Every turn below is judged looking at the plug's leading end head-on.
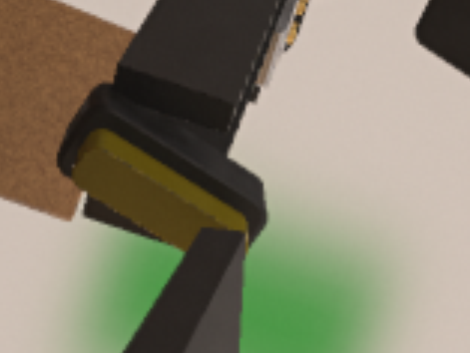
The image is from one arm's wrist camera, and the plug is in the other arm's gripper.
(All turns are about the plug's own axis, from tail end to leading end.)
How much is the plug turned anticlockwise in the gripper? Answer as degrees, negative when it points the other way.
-19
